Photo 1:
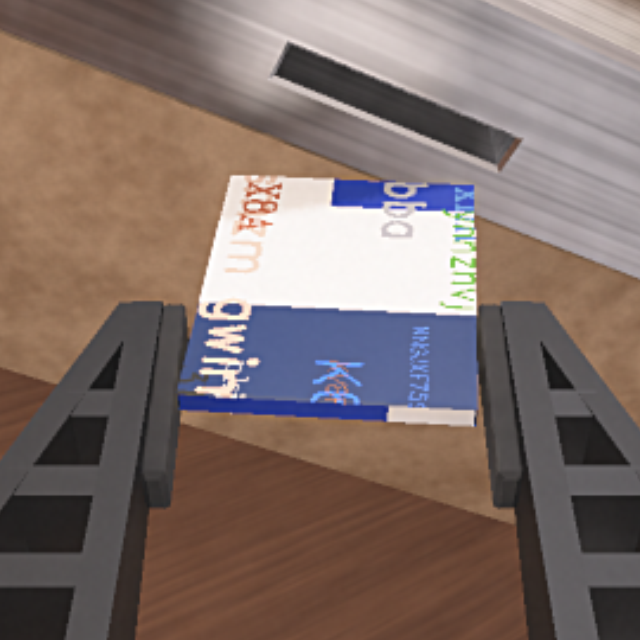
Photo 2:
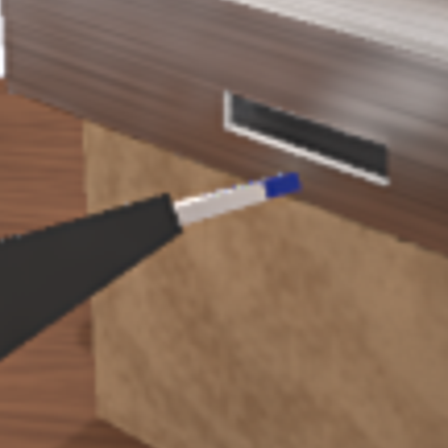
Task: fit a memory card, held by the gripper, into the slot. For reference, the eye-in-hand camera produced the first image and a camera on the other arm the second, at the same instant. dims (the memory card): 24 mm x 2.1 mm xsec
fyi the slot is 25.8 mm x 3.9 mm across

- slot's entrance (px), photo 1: (398, 110)
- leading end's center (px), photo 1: (351, 187)
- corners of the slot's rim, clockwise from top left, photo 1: (290, 46), (516, 140), (497, 168), (274, 78)
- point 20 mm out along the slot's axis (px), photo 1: (411, 233)
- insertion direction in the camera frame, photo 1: [-0.02, -0.67, 0.74]
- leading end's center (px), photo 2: (242, 194)
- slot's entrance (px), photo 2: (302, 136)
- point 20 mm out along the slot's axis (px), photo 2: (172, 182)
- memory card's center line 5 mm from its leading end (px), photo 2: (207, 204)
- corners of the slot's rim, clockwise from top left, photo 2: (226, 95), (385, 148), (384, 180), (226, 125)
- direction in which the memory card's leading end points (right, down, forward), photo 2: [0.86, -0.23, 0.46]
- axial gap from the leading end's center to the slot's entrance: 7.3 mm
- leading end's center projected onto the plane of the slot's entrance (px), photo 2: (287, 178)
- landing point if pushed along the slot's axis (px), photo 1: (349, 145)
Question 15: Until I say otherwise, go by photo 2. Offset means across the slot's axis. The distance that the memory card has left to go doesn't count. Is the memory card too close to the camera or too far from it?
Too far
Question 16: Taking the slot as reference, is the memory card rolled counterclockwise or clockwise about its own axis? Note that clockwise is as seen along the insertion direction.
counterclockwise
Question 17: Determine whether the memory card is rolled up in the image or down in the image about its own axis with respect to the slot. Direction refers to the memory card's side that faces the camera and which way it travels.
up
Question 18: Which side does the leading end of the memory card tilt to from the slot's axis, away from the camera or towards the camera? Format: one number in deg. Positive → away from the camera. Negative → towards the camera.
-5.4
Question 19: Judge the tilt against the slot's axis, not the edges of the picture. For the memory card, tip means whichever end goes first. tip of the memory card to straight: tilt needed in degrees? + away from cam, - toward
+5.4°
